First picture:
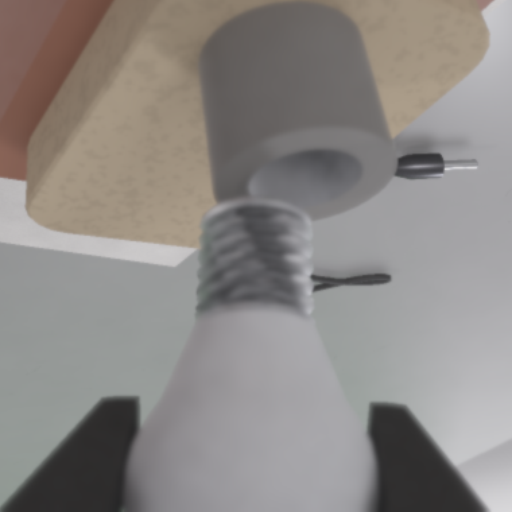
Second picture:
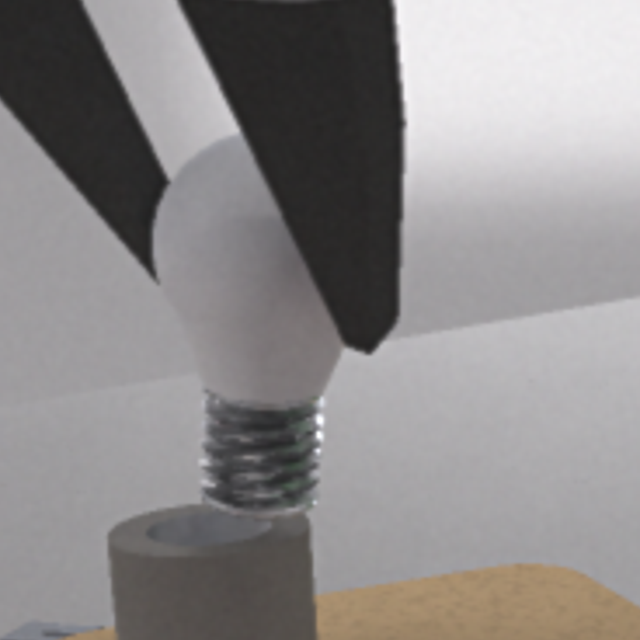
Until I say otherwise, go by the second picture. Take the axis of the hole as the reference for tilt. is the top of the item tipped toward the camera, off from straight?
yes

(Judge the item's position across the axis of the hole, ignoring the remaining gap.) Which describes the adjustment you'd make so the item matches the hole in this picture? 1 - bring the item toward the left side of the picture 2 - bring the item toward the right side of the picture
1

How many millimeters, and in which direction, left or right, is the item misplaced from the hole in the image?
6.0 mm, right

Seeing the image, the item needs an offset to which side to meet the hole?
The left

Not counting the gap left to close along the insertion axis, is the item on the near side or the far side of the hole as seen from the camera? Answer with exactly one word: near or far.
near

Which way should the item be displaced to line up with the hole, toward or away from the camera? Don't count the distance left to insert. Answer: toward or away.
away

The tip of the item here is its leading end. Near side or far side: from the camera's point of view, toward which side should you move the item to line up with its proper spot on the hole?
Far side

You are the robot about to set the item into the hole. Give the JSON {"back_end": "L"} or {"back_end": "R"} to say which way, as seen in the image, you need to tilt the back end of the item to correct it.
{"back_end": "L"}

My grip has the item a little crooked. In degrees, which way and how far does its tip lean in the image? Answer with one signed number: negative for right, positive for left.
6°

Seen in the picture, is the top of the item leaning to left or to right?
right
